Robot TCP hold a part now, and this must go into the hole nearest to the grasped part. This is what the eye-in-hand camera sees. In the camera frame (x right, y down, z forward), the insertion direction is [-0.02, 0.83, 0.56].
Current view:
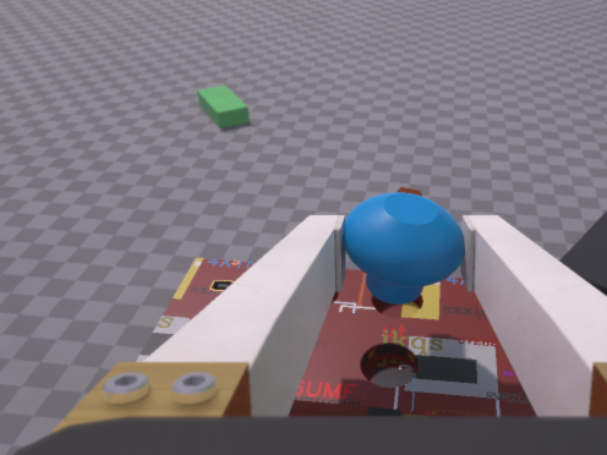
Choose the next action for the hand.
Swing the part's back end 8° left, pivoting on its bottom. Move the part 9 mm toward the camera. Then guide it straight in.
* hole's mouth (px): (389, 364)
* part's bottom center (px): (393, 285)
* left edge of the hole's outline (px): (360, 363)
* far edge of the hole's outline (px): (390, 342)
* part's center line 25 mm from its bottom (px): (408, 219)
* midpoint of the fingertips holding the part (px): (403, 244)
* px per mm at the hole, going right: 3.1
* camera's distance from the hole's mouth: 19.8 cm
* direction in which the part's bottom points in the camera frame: [-0.16, 0.81, 0.56]
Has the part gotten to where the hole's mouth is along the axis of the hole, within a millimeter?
no
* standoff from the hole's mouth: 25 mm
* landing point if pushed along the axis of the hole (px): (391, 342)
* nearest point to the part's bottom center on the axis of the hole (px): (391, 306)
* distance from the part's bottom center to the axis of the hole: 10 mm
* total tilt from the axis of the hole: 8°
